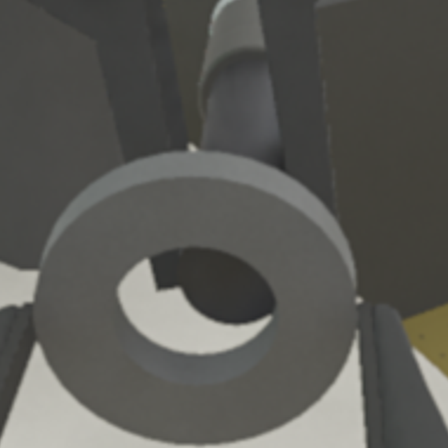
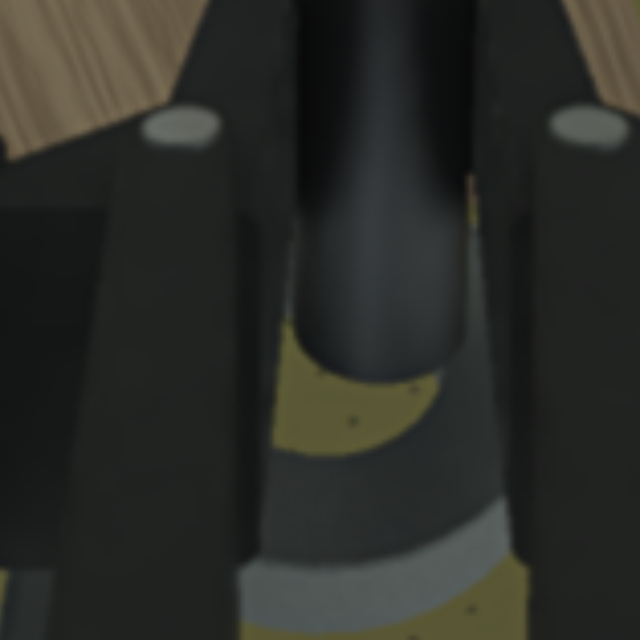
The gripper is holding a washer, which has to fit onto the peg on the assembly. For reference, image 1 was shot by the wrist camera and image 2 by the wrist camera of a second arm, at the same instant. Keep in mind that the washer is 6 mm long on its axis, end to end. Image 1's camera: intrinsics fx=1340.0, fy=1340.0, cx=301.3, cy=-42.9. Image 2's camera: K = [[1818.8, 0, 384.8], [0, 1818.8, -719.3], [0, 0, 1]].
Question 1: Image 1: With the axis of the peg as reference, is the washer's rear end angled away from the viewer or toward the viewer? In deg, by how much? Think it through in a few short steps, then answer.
Leading end at [198, 287]
10 mm back along its center line: [193, 338]
If it were straight, that would be at [192, 329]
The difference has a component of 9.5 px away from the viewer
At about 7.74 px/mm, that's 9.5 / 7.74 = 1.2 mm
Its rear end leans asin(1.2 / 10) = 7° that way, so its leading end points toward the viewer
Final answer: away, 7°
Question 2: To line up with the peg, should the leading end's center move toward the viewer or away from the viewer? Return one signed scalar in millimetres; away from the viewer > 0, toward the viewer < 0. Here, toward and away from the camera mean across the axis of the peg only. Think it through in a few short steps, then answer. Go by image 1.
Image 1: leading end at [198, 287], peg at [235, 273]
Image 2: leading end at [325, 349], peg at [379, 320]
Let g be the gap along the axis, d the offset away from image 1's camera, and s the offset to the right in image 1
s ≈ -4.3 mm
In image 1 it looks 2.0 mm out along the axis: 0.47 g + 0.88 d + 0.02 s = 2.0
In image 2 it looks 2.2 mm out along the axis: 0.79 g - 0.58 d - 0.18 s = 2.2
Solving: g = 2.5 mm, d = 1.0 mm
Final answer: -1.0
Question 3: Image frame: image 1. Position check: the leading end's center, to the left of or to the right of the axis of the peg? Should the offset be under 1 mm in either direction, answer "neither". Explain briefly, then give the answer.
Leading end at [198, 287], peg at [235, 273]
Gap along the axis ≈ 2.5 mm
Pushed straight on, it lands at [200, 277]
Its miss has a component of 34.3 px to the left
Scale that way ≈ 8.02 px/mm
Offset = 34.3 / 8.02 = 4.3 mm
Final answer: left
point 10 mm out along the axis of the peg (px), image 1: [231, 314]
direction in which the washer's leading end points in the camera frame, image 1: [-0.01, -0.37, 0.93]
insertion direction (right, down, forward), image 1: [0.00, -0.25, 0.97]
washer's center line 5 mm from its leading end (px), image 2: [324, 397]
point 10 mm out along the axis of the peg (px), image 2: [376, 429]
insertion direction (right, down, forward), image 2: [0.02, -0.99, -0.14]
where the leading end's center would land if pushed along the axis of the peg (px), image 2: [326, 321]
